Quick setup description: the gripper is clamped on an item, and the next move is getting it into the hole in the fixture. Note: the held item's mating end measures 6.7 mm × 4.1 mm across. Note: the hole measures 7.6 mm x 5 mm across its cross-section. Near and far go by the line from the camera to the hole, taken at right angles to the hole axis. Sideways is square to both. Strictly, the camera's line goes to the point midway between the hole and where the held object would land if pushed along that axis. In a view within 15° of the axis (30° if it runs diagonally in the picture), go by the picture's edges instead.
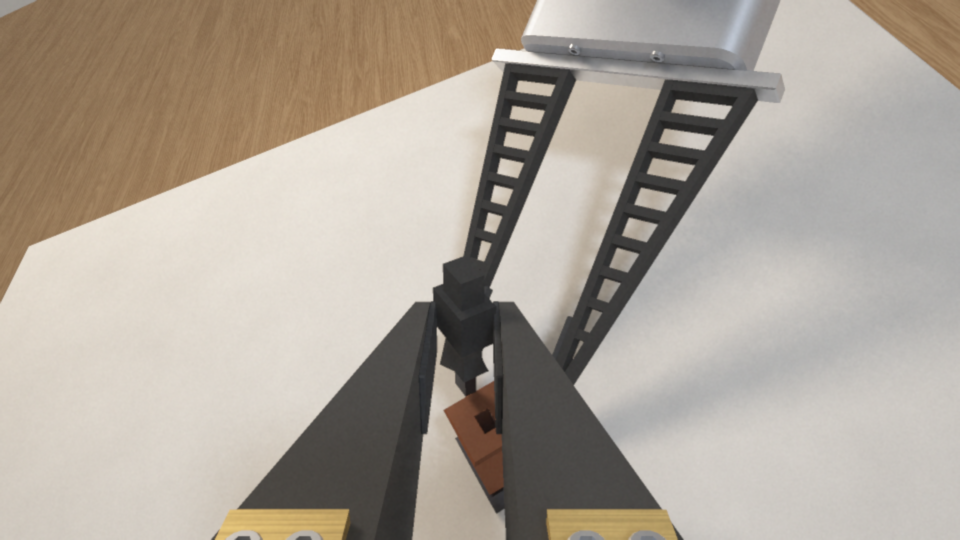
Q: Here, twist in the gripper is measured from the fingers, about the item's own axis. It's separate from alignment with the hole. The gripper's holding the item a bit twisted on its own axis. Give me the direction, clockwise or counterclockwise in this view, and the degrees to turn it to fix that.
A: Clockwise, 31°
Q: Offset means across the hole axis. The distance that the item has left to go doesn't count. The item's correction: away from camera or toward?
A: Toward the camera.
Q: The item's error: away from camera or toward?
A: Away from the camera.
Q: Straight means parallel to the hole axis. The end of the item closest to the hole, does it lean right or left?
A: It leans left.
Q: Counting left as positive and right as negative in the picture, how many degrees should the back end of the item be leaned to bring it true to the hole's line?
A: 16°
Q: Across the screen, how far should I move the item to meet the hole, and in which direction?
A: 1.4 mm to the right
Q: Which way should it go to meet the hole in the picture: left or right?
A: Right
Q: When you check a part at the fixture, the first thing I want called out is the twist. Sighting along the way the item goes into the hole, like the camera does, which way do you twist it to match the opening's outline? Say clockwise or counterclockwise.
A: clockwise
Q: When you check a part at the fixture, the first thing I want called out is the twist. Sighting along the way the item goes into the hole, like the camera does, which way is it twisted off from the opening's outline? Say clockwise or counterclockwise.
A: counterclockwise
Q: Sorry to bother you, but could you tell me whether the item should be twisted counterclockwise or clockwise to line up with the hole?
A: Clockwise
